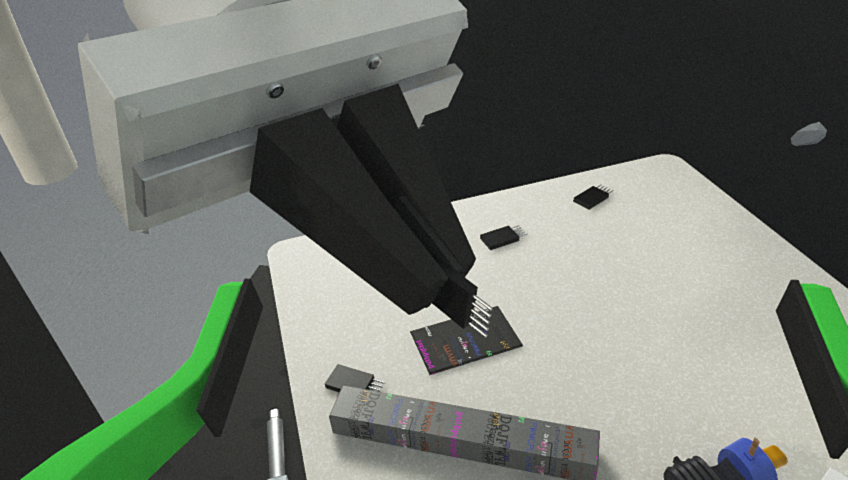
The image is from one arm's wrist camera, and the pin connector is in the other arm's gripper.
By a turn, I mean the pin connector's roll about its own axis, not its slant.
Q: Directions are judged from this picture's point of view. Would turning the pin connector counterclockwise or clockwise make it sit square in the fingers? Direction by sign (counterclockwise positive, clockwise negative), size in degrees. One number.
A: 1
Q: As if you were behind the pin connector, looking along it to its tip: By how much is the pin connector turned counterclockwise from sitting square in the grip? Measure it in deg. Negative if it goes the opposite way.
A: 1
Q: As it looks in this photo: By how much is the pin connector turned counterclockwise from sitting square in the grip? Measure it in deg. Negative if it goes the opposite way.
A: -1
